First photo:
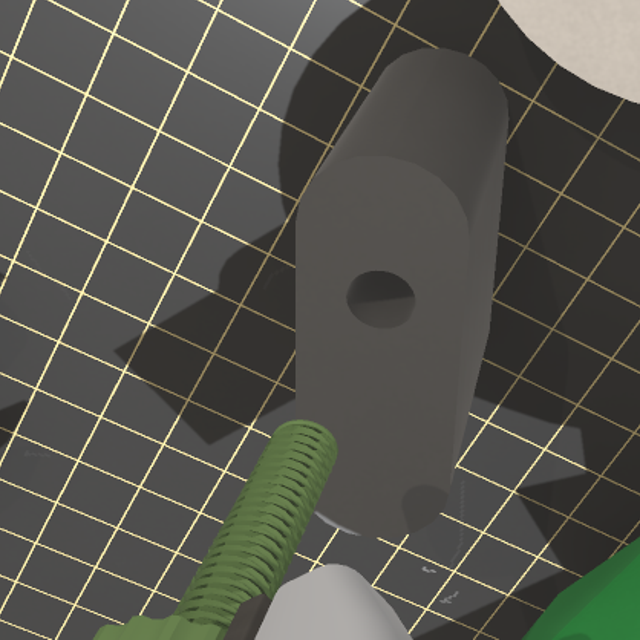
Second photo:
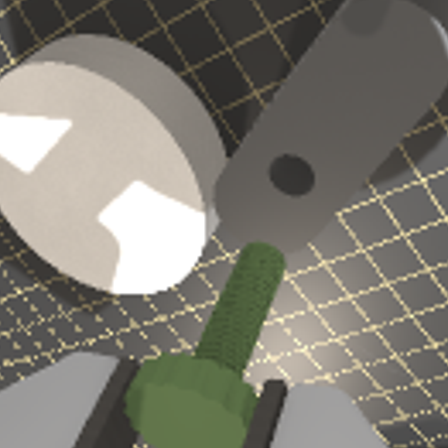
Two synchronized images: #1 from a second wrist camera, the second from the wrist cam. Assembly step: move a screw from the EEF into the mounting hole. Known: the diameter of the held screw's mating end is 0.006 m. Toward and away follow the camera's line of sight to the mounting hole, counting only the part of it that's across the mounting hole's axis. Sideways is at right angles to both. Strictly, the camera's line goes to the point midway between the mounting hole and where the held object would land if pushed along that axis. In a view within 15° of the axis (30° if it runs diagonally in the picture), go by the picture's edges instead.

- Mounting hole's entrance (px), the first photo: (381, 300)
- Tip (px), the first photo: (305, 445)
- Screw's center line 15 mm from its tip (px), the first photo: (234, 588)
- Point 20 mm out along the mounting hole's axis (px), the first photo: (323, 435)
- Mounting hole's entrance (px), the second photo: (291, 175)
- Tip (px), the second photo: (264, 258)
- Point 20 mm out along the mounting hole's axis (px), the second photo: (249, 258)
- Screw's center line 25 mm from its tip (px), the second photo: (198, 411)
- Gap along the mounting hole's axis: 20.0 mm
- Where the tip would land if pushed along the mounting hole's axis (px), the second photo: (304, 176)
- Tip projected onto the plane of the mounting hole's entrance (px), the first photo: (366, 309)

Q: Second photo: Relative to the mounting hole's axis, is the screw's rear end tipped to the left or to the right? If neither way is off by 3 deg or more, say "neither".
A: neither

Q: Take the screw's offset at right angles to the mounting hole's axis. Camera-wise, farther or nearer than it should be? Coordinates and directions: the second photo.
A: Nearer

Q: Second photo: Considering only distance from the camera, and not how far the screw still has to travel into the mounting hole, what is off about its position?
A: It is too close to the camera

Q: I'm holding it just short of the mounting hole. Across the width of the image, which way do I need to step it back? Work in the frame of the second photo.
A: To the left.

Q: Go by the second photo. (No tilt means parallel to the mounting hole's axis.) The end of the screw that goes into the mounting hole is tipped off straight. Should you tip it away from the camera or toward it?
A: away

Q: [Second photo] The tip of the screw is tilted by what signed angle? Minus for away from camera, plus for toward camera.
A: +2°

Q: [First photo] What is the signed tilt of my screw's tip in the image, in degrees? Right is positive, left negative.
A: 2°

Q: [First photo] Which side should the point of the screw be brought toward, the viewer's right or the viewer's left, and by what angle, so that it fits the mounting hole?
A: The viewer's left, 2°

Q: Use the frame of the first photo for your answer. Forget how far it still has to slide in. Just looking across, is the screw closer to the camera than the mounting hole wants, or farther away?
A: farther away

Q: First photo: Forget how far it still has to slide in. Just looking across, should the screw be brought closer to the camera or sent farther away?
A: closer
